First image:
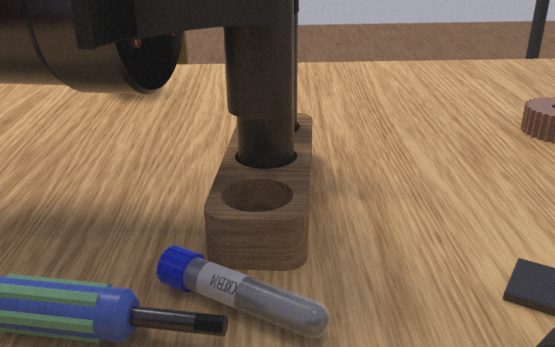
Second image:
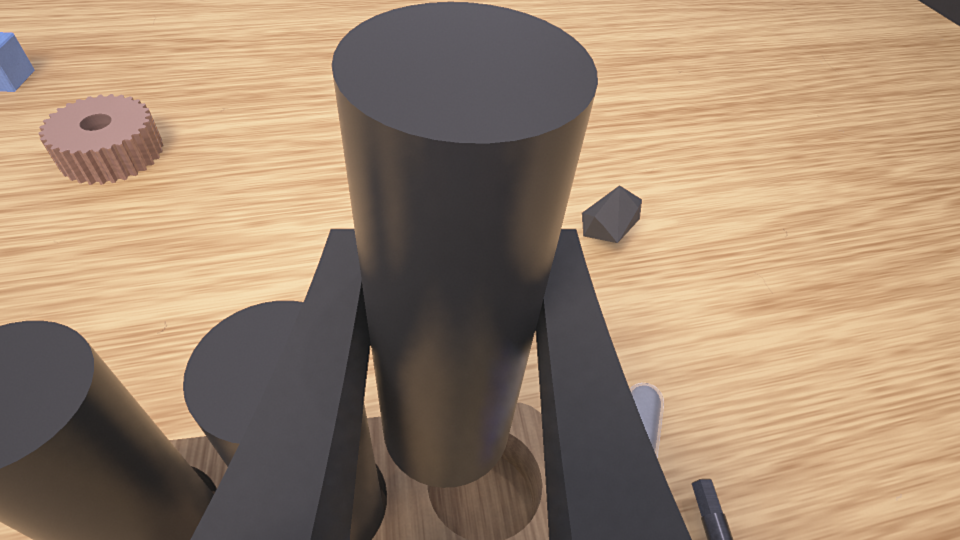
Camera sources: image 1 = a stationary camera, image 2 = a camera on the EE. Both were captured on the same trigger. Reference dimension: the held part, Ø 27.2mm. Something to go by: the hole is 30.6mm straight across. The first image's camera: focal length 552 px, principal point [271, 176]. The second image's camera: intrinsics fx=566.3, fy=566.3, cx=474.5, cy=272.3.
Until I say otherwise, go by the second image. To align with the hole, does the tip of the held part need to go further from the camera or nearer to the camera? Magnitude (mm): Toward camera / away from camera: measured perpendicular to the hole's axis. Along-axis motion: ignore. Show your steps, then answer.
The second image: leading end at [446, 424], hole at [485, 480]
The first image: leading end at [260, 108], hole at [257, 194]
Let g be the gap along the axis, d the offset away from the second image's camera, and s the offset to the right in the second image
s ≈ -10.9 mm
In the second image it looks 9.3 mm out along the axis: 0.35 g + 0.93 d + 0.09 s = 9.3
In the first image it looks 35.7 mm out along the axis: 0.89 g - 0.18 d - 0.43 s = 35.7
Solving: g = 34.5 mm, d = -1.9 mm
Answer: further, 1.9 mm
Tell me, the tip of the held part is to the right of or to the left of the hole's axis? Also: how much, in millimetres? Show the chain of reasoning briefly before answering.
Leading end at [446, 424], hole at [485, 480]
Gap along the axis ≈ 34.6 mm
Pushed straight in, it lands at [443, 482]
Its miss has a component of 41.3 px to the left
Scale that way ≈ 3.78 px/mm
Offset = 41.3 / 3.78 = 10.9 mm
Answer: left, 10.9 mm
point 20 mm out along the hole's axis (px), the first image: [255, 150]
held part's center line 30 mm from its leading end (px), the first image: [258, 34]
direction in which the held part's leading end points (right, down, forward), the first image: [0.01, 0.90, 0.43]
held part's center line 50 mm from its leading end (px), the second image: [454, 277]
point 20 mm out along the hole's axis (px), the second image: [491, 450]
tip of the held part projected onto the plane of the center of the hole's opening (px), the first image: [262, 182]
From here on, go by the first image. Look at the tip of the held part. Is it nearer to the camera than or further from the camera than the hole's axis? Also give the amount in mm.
further, 10.8 mm
